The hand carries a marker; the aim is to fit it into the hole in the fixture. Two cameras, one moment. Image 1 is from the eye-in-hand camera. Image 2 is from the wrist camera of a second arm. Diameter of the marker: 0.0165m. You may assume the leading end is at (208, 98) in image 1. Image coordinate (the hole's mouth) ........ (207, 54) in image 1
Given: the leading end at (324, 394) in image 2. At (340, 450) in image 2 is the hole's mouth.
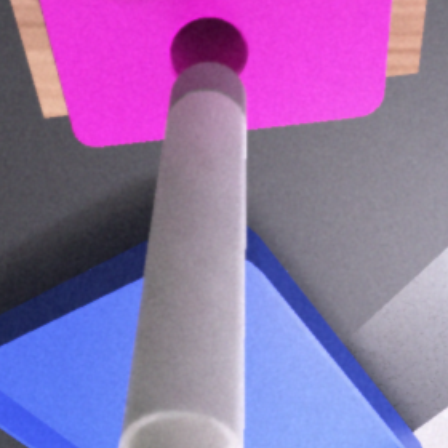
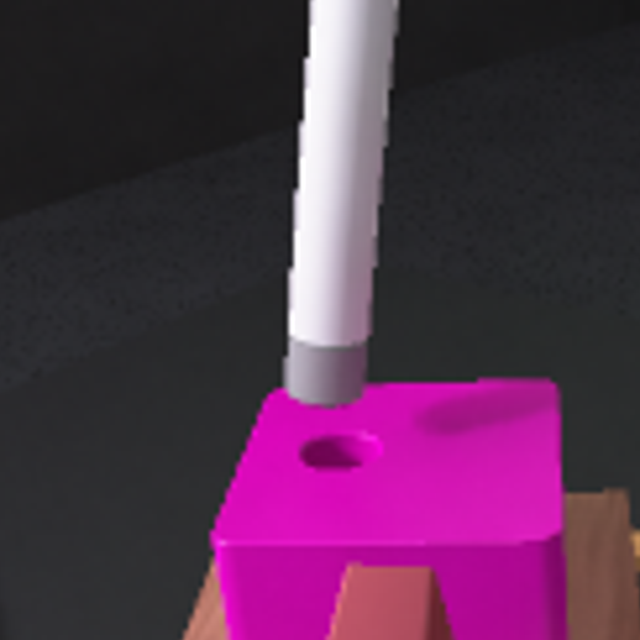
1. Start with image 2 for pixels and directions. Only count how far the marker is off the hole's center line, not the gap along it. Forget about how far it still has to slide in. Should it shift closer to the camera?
Yes
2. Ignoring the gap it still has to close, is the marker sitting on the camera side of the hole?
No
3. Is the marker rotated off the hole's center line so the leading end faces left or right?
left
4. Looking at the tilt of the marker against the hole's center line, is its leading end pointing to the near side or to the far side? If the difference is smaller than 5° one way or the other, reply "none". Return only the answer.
none
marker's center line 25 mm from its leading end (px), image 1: (203, 157)
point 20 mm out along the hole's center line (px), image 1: (209, 108)
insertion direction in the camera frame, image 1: [0.02, -0.80, 0.59]
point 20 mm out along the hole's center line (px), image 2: (331, 363)
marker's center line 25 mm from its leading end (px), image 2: (332, 280)
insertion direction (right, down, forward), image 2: [0.02, 0.95, 0.31]
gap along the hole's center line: 13.0 mm
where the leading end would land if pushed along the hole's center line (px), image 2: (330, 449)
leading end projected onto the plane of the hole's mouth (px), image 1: (206, 63)
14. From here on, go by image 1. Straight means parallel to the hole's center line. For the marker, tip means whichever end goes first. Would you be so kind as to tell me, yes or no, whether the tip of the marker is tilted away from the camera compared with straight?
Yes
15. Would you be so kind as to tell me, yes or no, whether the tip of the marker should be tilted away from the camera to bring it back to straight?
No
